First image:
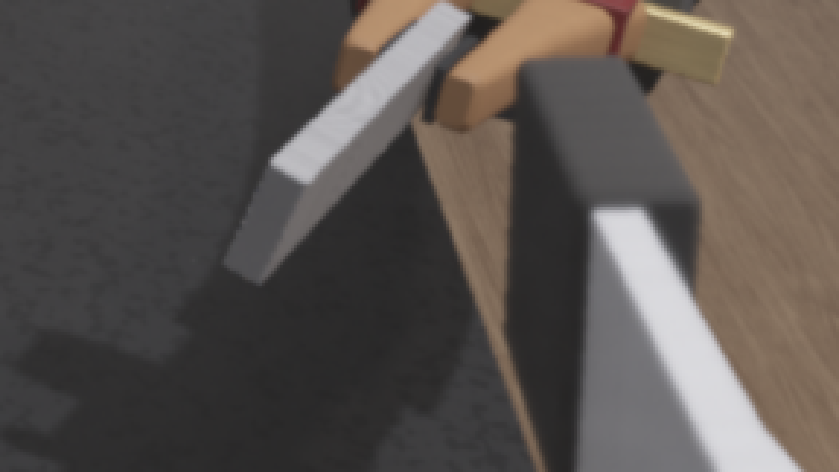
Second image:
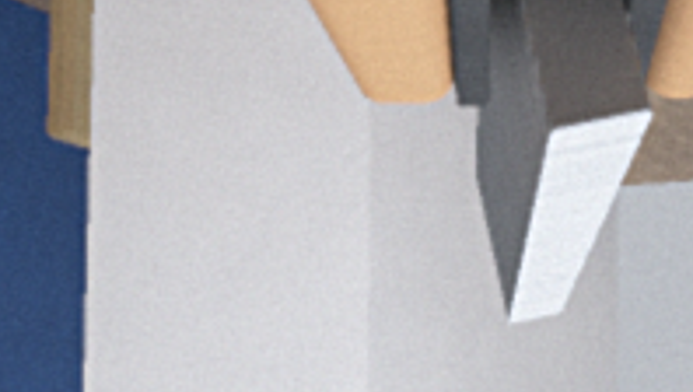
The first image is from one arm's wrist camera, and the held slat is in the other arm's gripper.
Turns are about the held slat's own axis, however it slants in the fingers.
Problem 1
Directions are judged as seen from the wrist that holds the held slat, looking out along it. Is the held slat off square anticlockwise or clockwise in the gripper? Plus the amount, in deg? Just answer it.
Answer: 11° anticlockwise
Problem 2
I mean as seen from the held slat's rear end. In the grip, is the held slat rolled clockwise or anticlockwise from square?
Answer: anticlockwise
